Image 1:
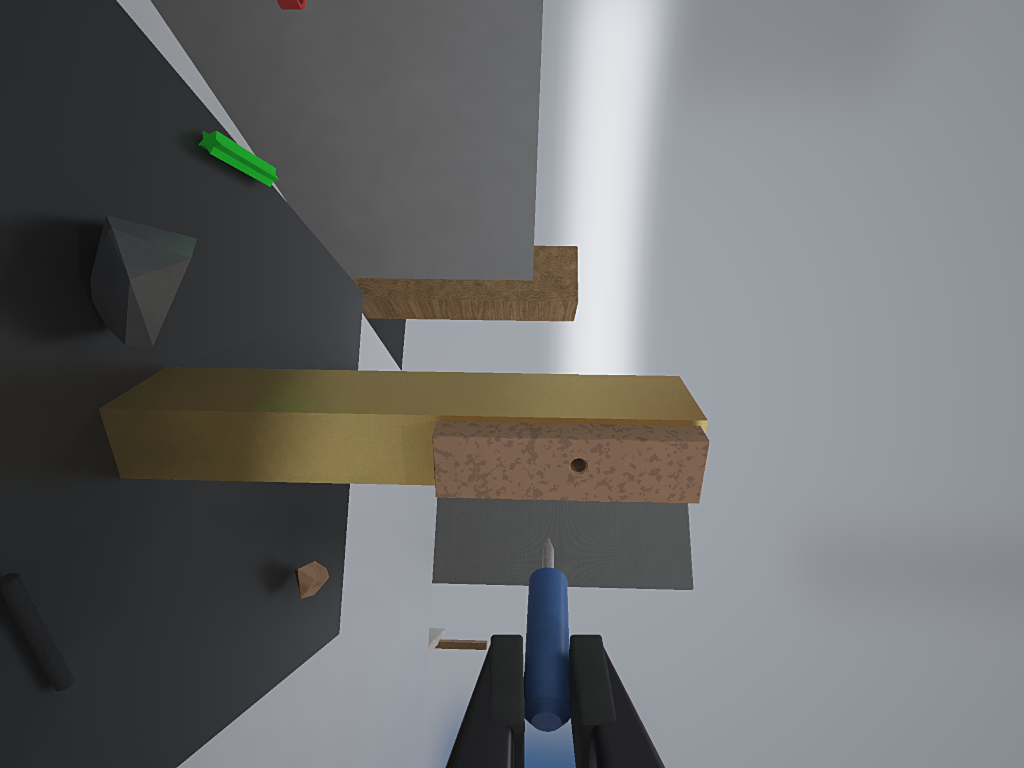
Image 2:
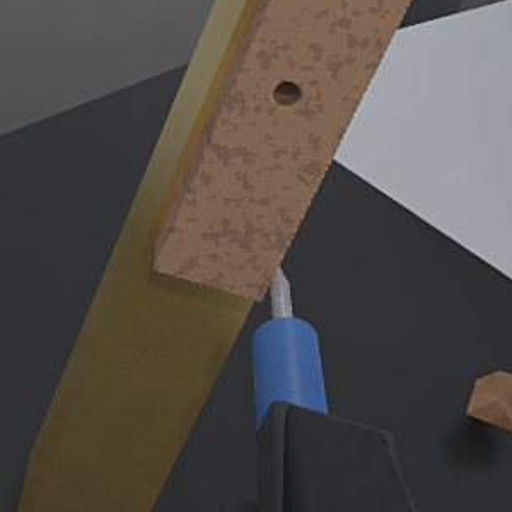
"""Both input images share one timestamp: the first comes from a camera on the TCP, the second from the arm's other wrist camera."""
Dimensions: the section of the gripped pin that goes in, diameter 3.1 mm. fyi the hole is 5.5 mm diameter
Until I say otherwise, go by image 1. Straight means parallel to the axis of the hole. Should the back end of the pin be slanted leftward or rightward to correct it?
It should be slanted rightward.
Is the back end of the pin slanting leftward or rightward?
It slants leftward.
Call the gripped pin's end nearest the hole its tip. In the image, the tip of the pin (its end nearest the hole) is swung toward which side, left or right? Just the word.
right
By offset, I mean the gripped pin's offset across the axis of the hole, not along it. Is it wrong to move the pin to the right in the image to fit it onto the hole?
No
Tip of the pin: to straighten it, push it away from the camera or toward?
Away
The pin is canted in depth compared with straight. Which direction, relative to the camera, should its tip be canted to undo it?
Away from the camera
